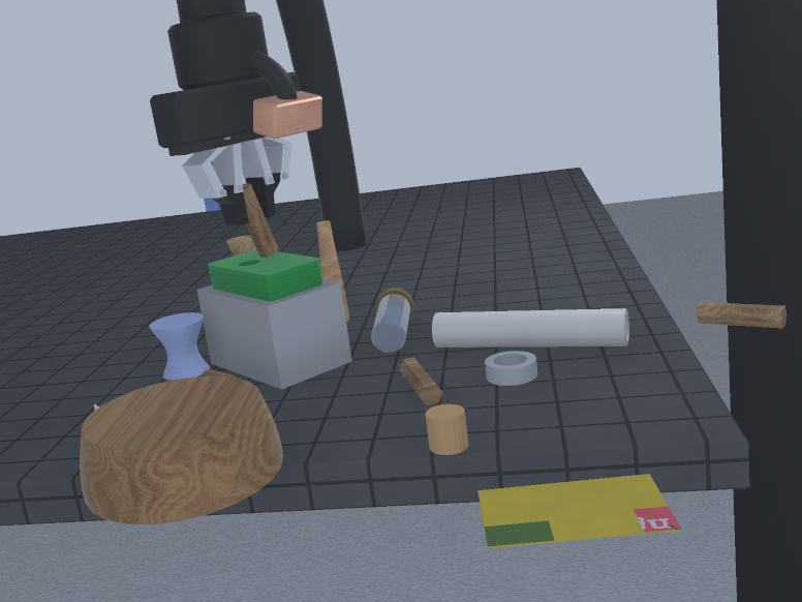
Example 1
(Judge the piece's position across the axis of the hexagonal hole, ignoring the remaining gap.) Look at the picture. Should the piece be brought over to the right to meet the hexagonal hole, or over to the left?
left
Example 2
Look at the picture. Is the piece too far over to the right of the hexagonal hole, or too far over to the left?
right
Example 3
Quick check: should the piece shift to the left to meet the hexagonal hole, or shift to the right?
It should shift to the left.
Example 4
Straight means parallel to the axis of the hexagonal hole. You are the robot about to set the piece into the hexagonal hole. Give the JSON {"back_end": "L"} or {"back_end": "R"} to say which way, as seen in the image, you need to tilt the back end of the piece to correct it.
{"back_end": "R"}
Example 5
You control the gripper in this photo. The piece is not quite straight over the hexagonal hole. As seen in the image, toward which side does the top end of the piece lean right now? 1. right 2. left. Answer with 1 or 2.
2
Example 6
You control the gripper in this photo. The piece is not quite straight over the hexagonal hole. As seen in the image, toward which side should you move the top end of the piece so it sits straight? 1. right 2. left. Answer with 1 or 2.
1
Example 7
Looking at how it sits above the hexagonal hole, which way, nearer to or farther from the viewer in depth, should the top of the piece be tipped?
Away from the viewer
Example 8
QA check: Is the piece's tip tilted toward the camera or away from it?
The tip is tilted 12° away from the camera.
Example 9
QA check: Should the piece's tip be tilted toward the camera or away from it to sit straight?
The tip should be tilted 12° toward the camera.
